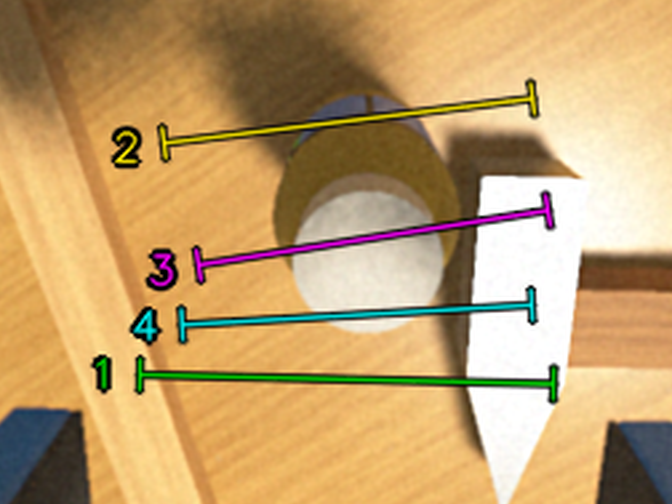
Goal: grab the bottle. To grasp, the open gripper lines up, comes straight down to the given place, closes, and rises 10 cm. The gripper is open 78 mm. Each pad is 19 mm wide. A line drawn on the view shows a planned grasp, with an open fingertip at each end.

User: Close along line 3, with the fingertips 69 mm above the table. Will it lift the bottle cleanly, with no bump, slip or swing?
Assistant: Yes.
